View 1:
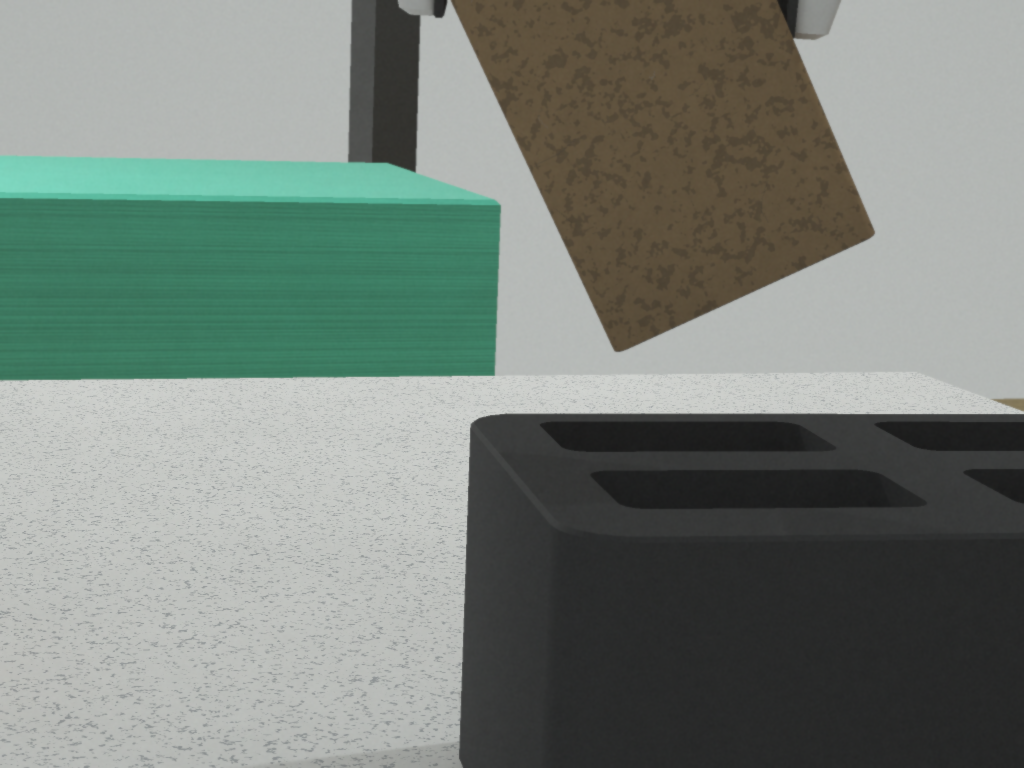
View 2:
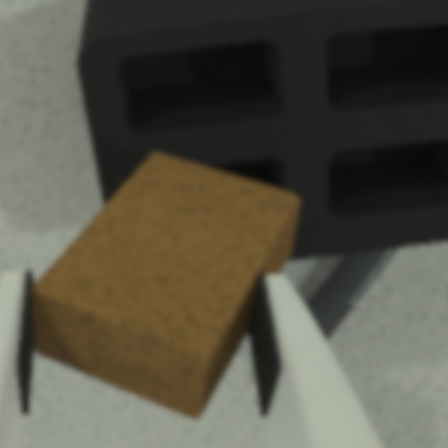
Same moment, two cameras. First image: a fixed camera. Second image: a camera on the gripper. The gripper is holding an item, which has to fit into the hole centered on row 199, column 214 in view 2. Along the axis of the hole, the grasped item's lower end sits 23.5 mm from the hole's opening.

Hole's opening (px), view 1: [755, 488]
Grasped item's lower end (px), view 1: [736, 281]
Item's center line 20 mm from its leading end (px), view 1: [672, 137]
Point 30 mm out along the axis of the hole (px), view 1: [770, 241]
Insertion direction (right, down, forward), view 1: [-0.04, 0.98, 0.17]
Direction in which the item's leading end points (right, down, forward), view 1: [0.42, 0.87, 0.24]
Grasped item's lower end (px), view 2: [220, 204]
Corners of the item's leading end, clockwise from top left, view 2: [150, 150], [301, 195], [289, 258], [148, 212]
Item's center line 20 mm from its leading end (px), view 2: [183, 257]
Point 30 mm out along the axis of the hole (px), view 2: [226, 271]
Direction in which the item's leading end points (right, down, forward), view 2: [0.50, -0.56, 0.66]
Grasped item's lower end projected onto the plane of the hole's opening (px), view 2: [211, 153]
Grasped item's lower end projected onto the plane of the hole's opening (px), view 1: [726, 463]

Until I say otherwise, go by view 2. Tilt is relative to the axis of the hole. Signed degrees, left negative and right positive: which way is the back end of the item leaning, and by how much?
-28°

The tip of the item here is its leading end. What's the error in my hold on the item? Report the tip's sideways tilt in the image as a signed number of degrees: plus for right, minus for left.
28°

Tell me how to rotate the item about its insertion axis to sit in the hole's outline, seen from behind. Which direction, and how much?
Counterclockwise, 10 degrees

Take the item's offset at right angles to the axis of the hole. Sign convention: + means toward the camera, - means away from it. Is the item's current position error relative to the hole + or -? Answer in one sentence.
The error is +.

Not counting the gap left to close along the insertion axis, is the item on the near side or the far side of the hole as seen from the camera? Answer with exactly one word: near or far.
near

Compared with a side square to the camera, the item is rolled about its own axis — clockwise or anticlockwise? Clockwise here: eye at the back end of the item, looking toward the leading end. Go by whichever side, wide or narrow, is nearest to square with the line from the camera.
Anticlockwise

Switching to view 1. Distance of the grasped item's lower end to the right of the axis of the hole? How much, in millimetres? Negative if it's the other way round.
-4

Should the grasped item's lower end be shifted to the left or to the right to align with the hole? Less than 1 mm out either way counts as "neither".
Right
